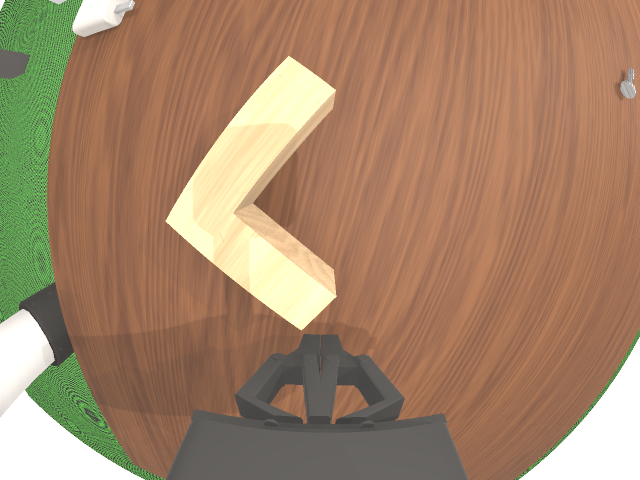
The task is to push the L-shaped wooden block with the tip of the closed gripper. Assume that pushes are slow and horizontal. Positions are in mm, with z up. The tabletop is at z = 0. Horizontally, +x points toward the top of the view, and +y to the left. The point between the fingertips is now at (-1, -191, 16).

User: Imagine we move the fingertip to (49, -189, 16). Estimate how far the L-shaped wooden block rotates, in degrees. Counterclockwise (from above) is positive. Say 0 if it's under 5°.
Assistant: 9

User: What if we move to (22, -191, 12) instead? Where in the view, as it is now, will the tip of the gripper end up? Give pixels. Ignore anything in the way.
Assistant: (320, 306)

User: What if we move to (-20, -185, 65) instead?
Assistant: (304, 435)

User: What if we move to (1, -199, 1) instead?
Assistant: (333, 326)

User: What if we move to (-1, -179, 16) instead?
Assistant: (298, 343)

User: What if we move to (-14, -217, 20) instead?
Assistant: (364, 363)

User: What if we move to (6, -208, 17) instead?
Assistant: (351, 334)

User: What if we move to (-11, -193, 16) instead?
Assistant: (324, 355)
